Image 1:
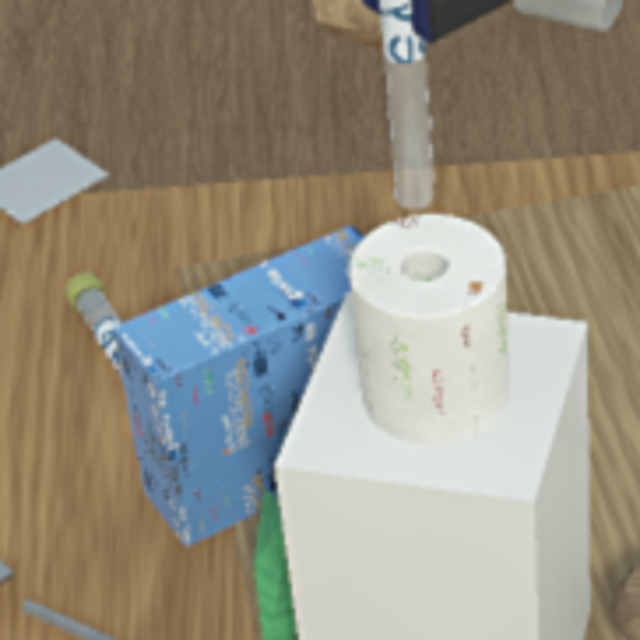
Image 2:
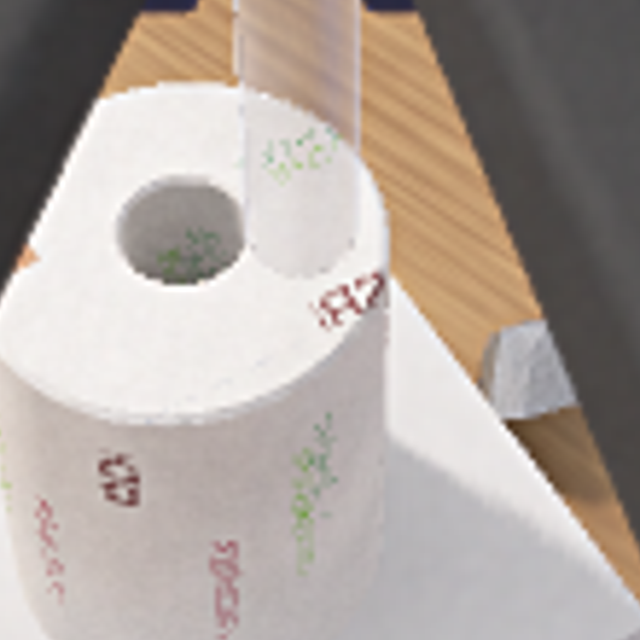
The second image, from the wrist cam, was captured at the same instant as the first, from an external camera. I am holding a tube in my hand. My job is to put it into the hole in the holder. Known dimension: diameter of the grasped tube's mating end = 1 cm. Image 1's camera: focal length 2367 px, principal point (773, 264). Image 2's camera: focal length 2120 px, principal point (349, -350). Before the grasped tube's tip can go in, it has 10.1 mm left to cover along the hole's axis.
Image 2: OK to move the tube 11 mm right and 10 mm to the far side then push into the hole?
No. That move goes the wrong way. Shift the tube 11 mm left and 10 mm to the far side. Then slide it straight in.
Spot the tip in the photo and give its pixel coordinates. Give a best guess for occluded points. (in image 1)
(415, 198)
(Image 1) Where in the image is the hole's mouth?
(423, 264)
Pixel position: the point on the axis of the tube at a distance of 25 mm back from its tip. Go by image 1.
(410, 122)
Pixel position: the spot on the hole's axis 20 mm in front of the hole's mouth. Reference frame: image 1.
(419, 204)
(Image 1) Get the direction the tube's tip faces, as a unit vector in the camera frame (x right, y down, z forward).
[-0.04, 0.75, 0.66]
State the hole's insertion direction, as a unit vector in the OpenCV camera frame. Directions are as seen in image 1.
[-0.04, 0.75, 0.66]
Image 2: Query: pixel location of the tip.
(300, 235)
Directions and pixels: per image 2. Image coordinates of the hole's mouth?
(184, 228)
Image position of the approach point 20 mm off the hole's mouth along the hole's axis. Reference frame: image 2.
(174, 82)
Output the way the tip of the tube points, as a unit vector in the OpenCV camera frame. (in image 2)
[0.00, 0.81, 0.59]
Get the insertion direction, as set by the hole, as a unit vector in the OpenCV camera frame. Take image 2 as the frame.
[0.00, 0.81, 0.59]
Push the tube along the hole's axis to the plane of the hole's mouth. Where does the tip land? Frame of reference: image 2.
(302, 307)
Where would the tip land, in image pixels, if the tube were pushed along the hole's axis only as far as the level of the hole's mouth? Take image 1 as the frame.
(417, 228)
